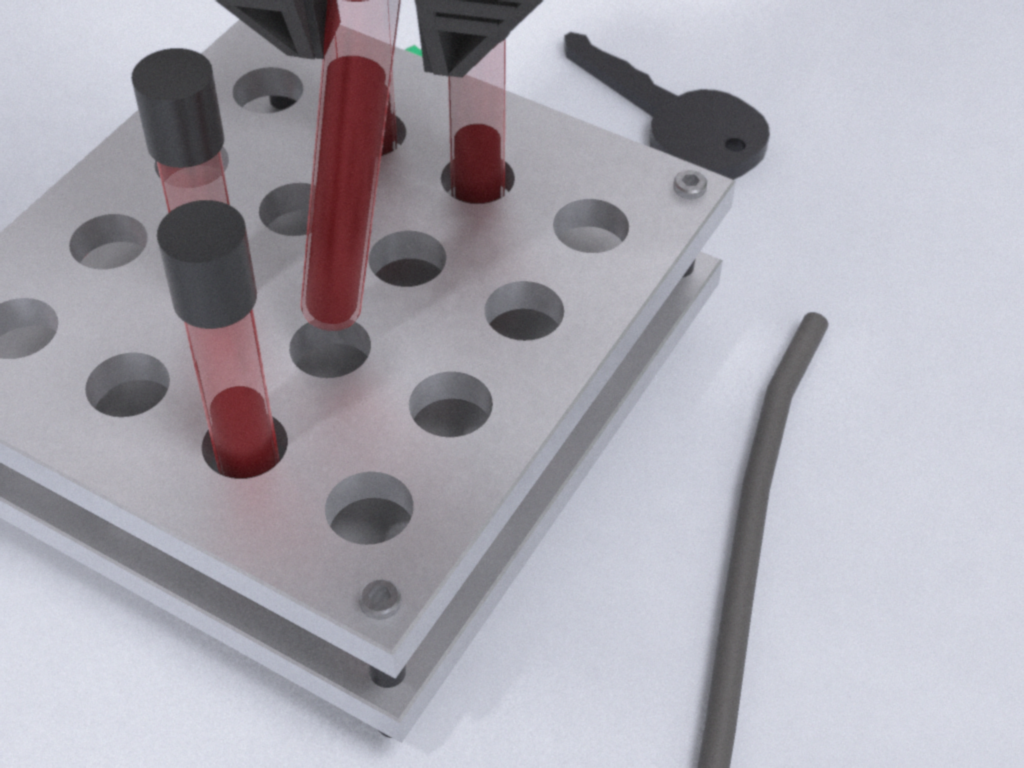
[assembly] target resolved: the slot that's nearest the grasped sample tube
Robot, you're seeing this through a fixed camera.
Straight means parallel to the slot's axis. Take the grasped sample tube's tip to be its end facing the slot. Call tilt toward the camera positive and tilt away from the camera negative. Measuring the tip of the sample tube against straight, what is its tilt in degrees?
+3.2°
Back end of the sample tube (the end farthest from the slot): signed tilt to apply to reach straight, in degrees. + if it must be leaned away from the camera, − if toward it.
-3.2°
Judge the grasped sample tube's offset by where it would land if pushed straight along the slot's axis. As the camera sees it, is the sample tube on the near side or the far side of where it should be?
the far side
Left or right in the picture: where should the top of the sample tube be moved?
Left
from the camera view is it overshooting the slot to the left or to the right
to the right
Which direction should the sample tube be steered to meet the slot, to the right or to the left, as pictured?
It should be steered to the left.
